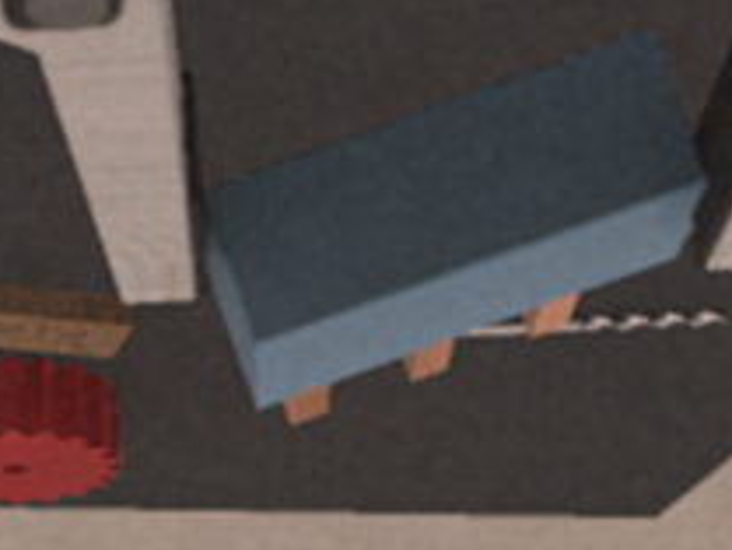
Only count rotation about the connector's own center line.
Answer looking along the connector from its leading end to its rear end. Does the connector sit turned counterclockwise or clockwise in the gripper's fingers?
clockwise
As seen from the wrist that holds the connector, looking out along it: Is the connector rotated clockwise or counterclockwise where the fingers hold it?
counterclockwise
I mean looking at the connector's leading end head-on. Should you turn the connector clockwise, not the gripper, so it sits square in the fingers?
no
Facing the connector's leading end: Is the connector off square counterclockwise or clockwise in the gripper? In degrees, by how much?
clockwise, 17 degrees
